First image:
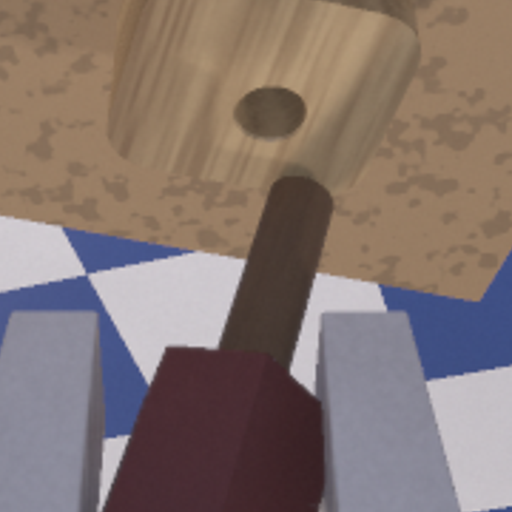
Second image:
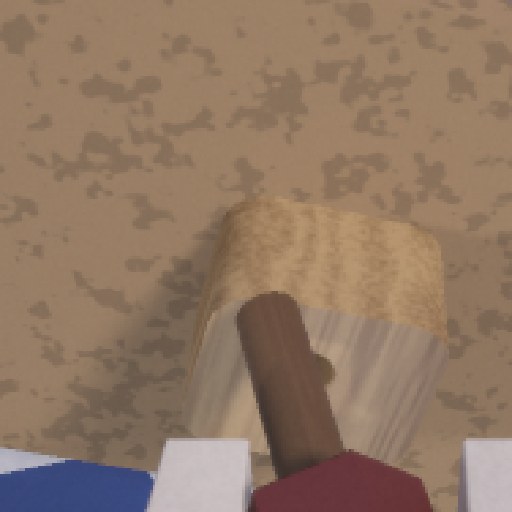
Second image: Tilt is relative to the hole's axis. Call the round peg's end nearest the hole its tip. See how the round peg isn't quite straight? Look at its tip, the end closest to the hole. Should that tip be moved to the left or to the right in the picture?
Right
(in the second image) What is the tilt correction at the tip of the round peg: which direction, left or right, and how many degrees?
Right, 16°
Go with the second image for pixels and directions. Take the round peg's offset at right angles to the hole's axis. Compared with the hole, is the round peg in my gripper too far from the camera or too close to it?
It's too close to the camera.
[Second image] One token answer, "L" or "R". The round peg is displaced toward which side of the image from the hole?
L
